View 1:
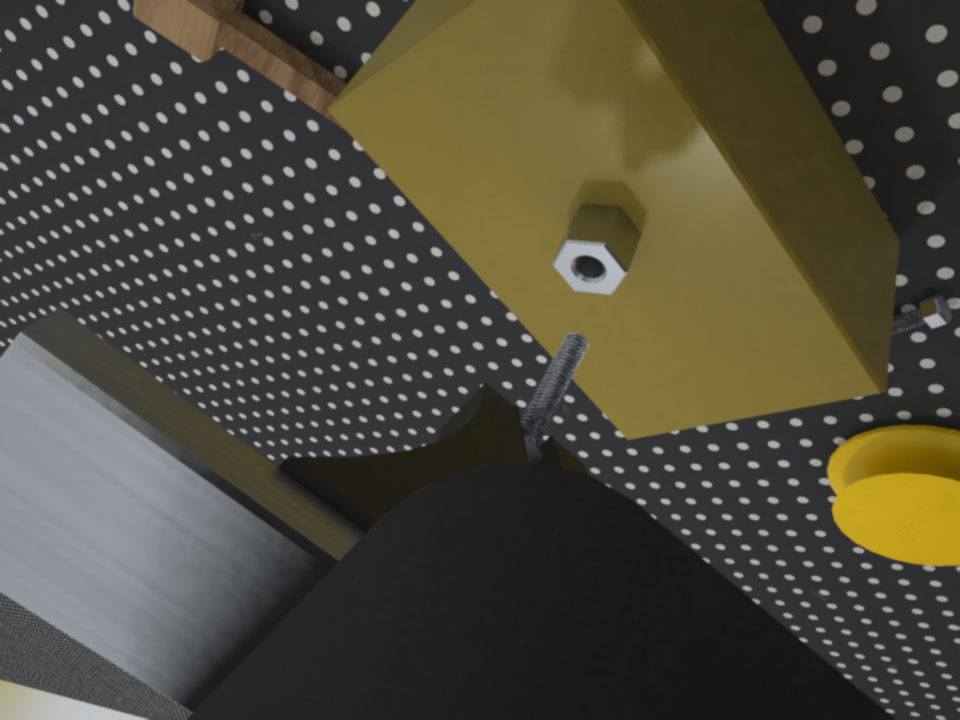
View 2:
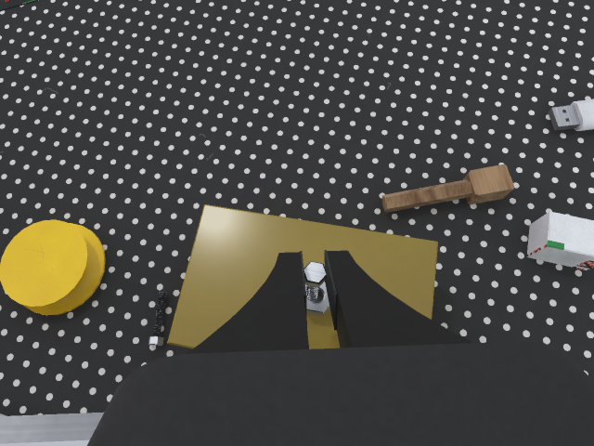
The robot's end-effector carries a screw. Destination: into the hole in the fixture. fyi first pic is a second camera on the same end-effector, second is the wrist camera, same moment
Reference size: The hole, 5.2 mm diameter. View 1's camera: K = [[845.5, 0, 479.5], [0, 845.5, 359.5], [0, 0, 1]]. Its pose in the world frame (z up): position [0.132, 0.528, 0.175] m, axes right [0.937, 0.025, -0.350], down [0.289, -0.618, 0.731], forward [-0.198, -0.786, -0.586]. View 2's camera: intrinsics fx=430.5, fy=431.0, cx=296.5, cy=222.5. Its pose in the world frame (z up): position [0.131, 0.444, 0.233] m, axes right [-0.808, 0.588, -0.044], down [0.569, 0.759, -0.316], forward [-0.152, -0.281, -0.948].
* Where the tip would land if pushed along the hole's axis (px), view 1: (605, 269)
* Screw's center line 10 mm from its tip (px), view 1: (552, 387)
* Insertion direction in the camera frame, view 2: [0.04, 0.32, 0.95]
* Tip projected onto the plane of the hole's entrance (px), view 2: (312, 302)
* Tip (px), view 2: (311, 295)
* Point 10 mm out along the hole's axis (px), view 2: (316, 291)
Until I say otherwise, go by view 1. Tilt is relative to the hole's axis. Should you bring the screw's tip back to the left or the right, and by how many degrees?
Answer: The left, 5°
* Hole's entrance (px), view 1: (588, 269)
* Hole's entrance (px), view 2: (316, 295)
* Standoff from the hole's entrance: 16.7 mm
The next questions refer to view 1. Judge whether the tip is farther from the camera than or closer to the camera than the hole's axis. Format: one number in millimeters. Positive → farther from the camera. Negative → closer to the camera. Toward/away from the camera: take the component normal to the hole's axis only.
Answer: -1.5
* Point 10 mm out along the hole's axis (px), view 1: (571, 310)
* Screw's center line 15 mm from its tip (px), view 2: (313, 282)
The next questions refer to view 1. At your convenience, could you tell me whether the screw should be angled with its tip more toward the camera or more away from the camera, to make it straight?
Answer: Away
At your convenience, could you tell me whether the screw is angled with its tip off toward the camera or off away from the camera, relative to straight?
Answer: Toward
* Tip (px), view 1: (577, 340)
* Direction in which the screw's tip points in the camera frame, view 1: [0.44, -0.73, 0.52]
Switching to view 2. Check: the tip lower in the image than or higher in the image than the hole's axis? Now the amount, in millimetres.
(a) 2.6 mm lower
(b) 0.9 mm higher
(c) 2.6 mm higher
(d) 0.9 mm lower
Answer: a
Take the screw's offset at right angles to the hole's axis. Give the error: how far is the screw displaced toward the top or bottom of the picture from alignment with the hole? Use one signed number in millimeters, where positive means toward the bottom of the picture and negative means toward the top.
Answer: +2.6 mm
